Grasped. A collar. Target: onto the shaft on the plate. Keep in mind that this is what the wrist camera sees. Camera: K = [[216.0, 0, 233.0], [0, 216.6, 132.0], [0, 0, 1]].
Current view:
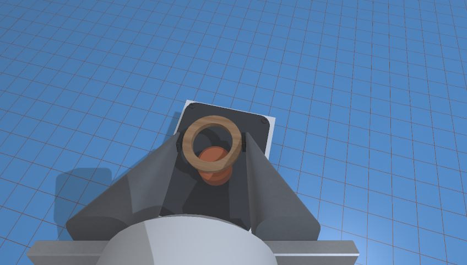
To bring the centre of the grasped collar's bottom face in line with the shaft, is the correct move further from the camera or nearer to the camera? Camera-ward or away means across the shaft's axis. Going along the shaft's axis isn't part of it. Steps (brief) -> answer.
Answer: Leading end at (212, 144), shaft at (214, 162)
Gap along the axis ≈ 4.8 mm
Pushed straight on, it lands at (213, 146)
Its miss has a component of 15.0 px further from the camera
Scale that way ≈ 1.32 px/mm
Offset = 15.0 / 1.32 = 11.4 mm
Final answer: nearer
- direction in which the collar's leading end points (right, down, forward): [0.05, 0.42, 0.91]
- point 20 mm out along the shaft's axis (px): (211, 152)
